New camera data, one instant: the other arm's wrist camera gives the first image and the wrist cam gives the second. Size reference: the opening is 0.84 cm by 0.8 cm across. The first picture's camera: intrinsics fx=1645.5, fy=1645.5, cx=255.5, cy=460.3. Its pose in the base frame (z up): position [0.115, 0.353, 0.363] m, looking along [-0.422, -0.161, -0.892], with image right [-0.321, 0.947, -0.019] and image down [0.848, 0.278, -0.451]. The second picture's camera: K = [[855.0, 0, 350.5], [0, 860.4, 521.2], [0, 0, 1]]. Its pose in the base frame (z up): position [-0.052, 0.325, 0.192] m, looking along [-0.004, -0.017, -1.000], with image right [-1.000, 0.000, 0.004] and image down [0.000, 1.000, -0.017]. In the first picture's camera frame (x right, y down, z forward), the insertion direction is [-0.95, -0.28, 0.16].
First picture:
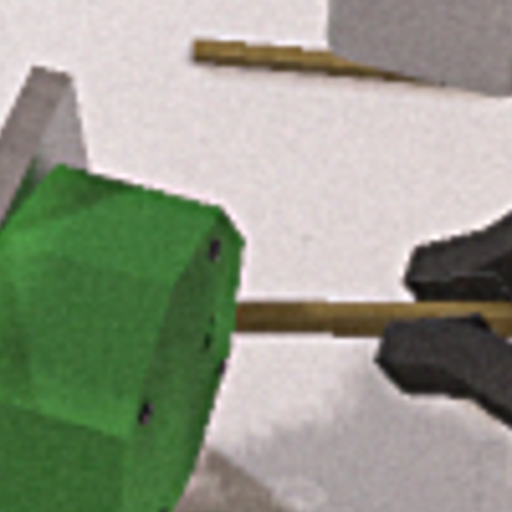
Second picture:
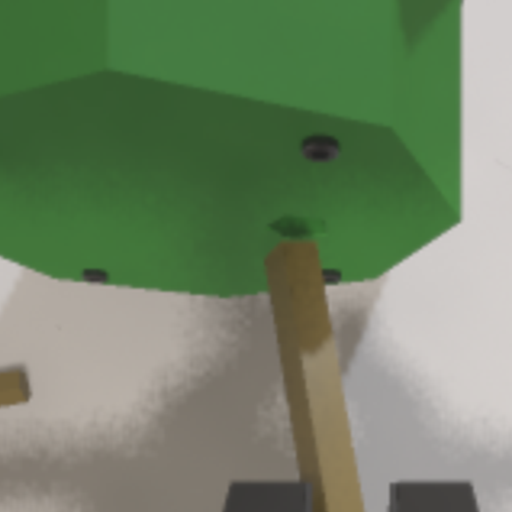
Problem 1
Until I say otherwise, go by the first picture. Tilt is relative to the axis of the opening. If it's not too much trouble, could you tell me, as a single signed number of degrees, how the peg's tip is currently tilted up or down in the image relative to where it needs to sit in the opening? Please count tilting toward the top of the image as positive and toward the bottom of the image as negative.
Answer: -14°

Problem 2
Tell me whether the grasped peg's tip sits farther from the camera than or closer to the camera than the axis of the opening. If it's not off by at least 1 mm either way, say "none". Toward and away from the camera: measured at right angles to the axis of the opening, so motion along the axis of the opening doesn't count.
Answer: closer

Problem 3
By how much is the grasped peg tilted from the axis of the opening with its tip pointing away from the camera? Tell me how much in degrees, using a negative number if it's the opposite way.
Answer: 6

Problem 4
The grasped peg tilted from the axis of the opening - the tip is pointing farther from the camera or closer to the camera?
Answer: farther

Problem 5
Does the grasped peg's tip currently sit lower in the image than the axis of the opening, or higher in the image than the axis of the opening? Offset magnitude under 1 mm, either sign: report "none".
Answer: higher

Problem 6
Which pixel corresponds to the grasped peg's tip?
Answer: (239, 319)

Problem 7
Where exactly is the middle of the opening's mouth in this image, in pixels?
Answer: (210, 332)

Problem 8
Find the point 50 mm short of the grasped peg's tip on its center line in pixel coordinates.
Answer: (492, 321)

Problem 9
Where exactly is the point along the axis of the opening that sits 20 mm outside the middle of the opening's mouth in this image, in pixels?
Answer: (304, 359)

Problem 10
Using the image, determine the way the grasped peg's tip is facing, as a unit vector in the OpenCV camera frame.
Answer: [-0.96, -0.03, 0.27]

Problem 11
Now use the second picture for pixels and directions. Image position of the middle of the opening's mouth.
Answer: (298, 227)

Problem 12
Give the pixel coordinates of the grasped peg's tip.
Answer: (293, 254)

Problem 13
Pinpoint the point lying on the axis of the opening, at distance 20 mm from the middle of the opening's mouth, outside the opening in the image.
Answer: (298, 374)

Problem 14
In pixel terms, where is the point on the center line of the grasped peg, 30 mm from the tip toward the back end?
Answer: (332, 481)

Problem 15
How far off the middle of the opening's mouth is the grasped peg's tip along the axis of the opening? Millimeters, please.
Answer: 6.6 mm

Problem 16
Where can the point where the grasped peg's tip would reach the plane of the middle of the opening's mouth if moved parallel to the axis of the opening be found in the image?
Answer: (293, 202)

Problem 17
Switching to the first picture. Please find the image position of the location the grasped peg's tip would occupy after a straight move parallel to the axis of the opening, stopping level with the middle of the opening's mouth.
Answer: (208, 310)

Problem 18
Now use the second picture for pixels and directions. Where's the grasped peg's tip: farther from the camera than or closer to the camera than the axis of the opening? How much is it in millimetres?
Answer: closer, 8.8 mm

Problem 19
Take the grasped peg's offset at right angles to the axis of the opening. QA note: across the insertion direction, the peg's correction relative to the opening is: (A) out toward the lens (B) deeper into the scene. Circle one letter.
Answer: B
